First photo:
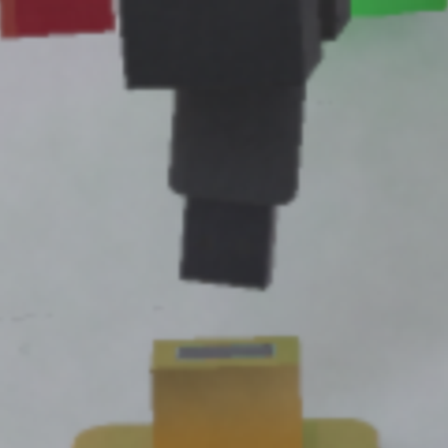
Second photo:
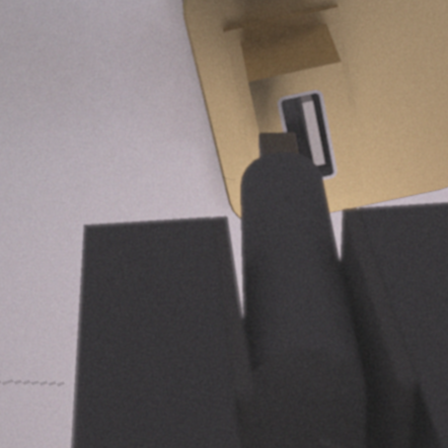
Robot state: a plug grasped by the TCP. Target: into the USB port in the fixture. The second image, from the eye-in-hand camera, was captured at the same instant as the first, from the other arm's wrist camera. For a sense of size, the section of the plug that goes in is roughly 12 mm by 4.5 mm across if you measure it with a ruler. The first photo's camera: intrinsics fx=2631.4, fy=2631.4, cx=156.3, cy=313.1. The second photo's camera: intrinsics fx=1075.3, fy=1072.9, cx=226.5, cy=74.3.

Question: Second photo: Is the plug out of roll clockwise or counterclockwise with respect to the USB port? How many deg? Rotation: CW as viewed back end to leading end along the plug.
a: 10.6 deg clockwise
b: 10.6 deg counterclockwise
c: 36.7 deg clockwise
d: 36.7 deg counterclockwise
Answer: a
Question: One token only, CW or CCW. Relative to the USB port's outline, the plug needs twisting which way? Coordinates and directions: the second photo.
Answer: CCW
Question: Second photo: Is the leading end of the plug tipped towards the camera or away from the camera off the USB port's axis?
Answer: Away
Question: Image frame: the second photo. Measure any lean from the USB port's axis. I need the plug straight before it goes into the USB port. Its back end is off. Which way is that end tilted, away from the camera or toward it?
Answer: Toward the camera.
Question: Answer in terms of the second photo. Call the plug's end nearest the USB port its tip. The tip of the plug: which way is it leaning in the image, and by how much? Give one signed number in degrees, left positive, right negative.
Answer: -2.1°
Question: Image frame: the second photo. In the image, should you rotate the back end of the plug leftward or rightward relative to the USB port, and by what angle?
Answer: Rightward, 2.1°
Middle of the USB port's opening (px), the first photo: [225, 351]
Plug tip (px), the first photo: [225, 282]
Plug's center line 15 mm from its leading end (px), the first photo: [233, 172]
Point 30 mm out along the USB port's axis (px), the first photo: [216, 132]
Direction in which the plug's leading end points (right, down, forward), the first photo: [-0.07, 0.96, 0.26]
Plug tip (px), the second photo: [277, 176]
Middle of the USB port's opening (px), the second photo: [307, 138]
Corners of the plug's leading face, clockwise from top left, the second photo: [258, 131], [295, 131], [295, 219], [259, 220]
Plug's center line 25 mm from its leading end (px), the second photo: [288, 278]
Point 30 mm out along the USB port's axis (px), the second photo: [345, 272]
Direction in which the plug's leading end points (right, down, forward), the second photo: [0.00, -0.33, 0.94]
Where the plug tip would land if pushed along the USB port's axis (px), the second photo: [270, 144]
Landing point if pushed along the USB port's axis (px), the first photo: [227, 340]
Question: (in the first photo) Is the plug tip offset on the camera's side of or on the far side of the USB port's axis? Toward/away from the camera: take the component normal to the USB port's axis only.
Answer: Far side
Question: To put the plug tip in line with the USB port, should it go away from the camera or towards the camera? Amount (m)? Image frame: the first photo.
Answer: 0.0050 m towards
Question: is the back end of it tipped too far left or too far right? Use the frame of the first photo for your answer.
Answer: right
